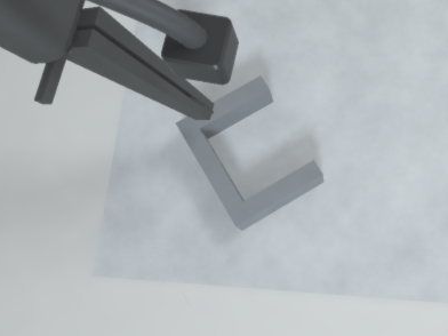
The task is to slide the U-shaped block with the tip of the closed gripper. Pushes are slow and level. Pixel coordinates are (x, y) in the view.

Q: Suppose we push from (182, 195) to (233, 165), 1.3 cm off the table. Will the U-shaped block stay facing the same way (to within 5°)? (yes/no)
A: yes
